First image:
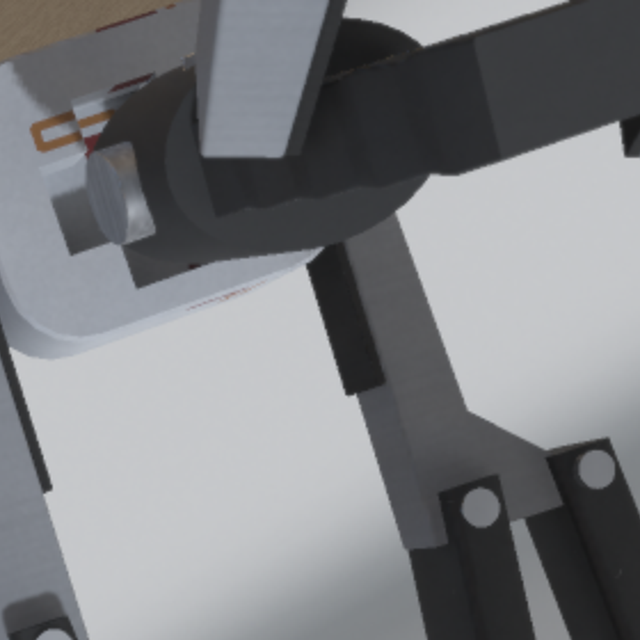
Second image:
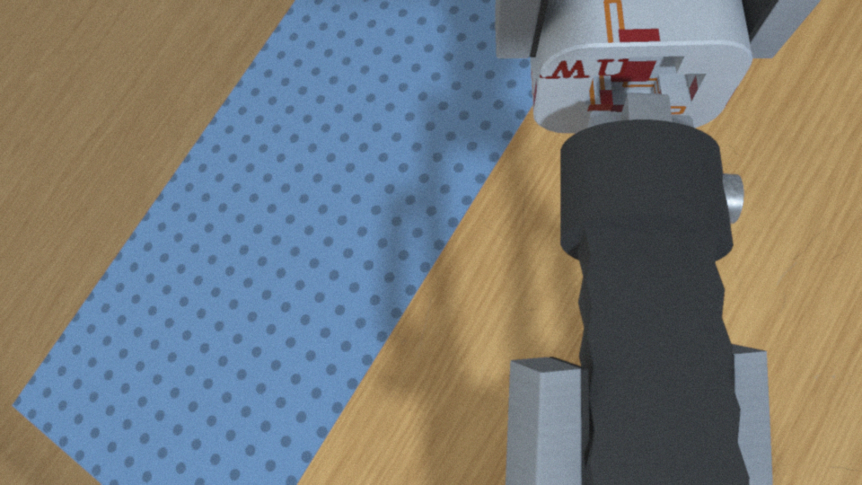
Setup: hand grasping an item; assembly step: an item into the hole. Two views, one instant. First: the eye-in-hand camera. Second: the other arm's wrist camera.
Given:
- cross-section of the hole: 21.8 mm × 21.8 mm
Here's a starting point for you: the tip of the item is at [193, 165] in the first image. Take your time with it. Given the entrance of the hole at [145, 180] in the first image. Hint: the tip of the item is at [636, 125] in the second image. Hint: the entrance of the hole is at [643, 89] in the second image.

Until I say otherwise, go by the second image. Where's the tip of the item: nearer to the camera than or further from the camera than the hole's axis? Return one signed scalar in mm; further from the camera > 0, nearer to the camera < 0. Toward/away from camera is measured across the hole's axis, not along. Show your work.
The second image: leading end at [636, 125], hole at [643, 89]
The first image: leading end at [193, 165], hole at [145, 180]
Let g be the gap along the axis, d the offset away from the second image's camera, and s the offset to the right in the second image
s ≈ -2.1 mm
In the second image it looks 6.5 mm out along the axis: 0.85 g + 0.53 d = 6.5
In the first image it looks 2.1 mm across the axis (down is positive): -1.0 d - 0.09 s = 2.1
Solving: g = 8.8 mm, d = -1.9 mm
So: -1.9

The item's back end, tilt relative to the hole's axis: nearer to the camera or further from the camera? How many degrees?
Nearer, 10°

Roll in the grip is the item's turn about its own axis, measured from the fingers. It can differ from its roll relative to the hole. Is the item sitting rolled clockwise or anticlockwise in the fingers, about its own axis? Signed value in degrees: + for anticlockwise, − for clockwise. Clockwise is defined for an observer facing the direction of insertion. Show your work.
Across its leading end, its midline runs from [589, 123] to [684, 127]
Square in the fingers, that would run from [594, 113] to [677, 137]
So it's rolled about 19° anticlockwise
So: +19

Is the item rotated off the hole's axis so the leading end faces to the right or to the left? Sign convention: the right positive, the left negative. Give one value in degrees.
+2

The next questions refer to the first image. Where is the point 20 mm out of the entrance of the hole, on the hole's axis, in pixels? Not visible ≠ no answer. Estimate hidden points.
[197, 136]

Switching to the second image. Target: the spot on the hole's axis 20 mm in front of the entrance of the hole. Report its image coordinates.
[654, 179]

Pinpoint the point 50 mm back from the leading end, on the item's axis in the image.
[653, 368]

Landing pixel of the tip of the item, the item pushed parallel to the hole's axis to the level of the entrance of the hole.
[632, 86]

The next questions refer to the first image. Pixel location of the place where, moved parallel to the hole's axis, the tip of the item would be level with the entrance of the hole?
[170, 184]
